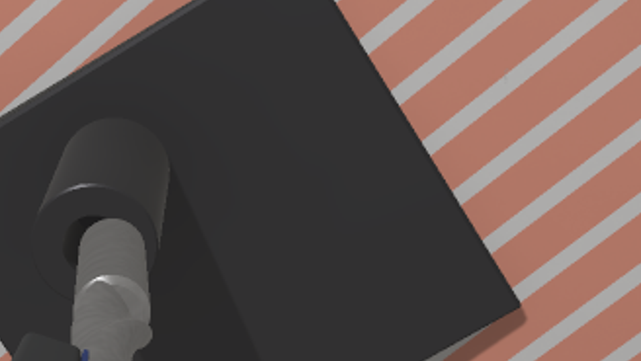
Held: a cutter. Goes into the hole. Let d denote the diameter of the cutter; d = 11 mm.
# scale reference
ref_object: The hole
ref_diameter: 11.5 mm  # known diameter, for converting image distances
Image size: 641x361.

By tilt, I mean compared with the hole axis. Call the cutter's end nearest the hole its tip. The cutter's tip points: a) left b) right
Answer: a
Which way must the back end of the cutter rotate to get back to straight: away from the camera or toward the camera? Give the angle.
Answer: Away from the camera, 7°
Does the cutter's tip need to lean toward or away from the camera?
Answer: It needs to lean toward the camera.
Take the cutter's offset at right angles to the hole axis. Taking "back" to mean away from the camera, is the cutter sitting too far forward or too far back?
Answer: too far forward
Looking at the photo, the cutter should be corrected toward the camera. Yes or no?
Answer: No
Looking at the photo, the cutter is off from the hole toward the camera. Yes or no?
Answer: Yes
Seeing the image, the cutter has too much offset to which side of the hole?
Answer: The right
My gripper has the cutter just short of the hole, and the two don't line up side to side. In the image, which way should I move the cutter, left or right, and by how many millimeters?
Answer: Left, 3.2 mm
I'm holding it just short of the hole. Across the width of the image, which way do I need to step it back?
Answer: To the left.
